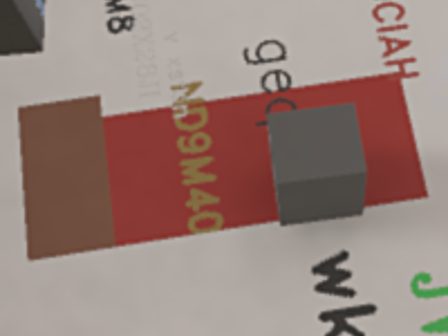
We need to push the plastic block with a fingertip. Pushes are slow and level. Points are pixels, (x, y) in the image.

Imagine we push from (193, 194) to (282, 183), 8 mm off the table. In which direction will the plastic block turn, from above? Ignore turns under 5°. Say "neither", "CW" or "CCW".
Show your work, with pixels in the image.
In the image, it goes mostly right.
The center of mass is at (316, 166). Projected to the push's height, it's at (316, 179).
The push's line passes through the center of mass.
Pushing right, through the center of mass, slides it with almost no turn.
Answer: neither
